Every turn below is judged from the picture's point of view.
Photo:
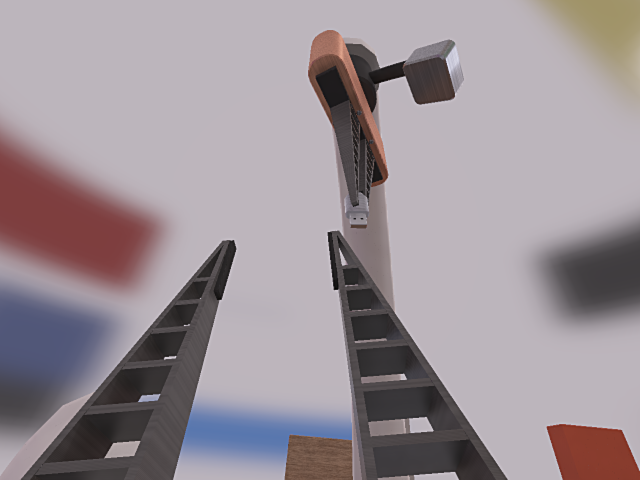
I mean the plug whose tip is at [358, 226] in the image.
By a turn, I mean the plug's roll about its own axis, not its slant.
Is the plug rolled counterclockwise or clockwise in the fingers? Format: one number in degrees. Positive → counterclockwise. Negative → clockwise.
-28
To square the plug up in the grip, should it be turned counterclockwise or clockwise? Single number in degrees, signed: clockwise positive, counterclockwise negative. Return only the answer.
-28
